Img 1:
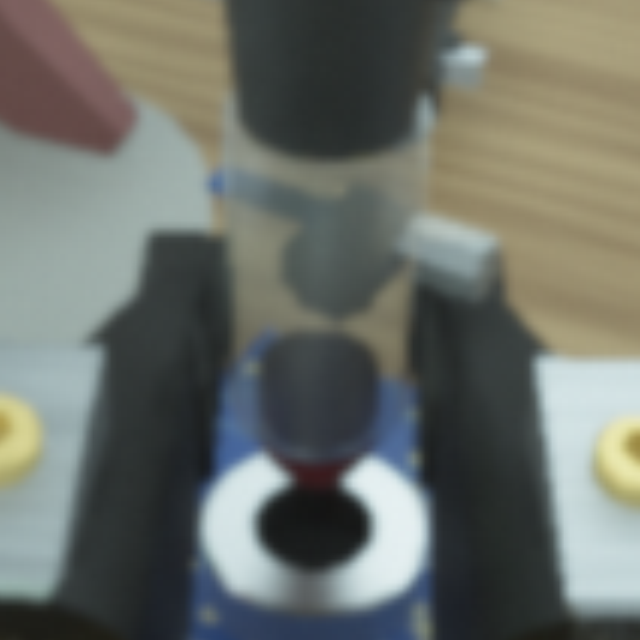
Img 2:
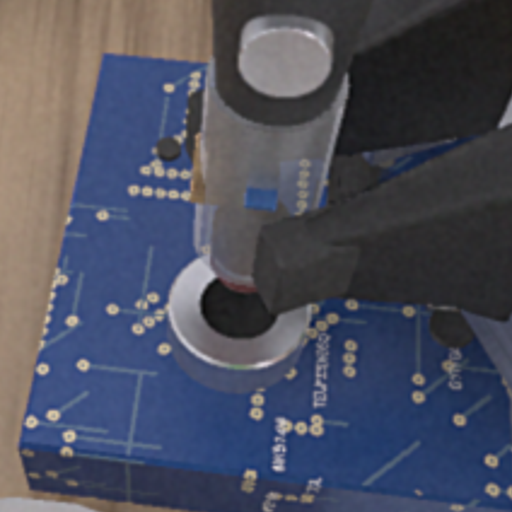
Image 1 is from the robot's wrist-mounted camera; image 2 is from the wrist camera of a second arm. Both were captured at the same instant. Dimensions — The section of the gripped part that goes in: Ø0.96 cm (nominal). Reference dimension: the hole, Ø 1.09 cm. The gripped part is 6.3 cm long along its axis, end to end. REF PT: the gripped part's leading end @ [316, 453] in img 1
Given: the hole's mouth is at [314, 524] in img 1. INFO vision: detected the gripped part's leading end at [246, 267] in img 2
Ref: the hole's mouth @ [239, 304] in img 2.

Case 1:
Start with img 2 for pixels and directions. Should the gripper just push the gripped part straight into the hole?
Yes. It's lined up and straight, so guide it straight in.
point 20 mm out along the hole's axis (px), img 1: [320, 354]
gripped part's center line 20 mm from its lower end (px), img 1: [322, 262]
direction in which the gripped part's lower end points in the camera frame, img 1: [-0.01, 0.83, 0.55]
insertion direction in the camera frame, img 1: [-0.01, 0.83, 0.55]
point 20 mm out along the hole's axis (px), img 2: [254, 216]
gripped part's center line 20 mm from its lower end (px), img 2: [262, 166]
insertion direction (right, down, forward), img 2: [0.00, 0.49, 0.87]
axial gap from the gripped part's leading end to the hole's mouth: 9.1 mm
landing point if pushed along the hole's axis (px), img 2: [240, 304]
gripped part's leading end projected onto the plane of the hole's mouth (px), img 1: [314, 525]
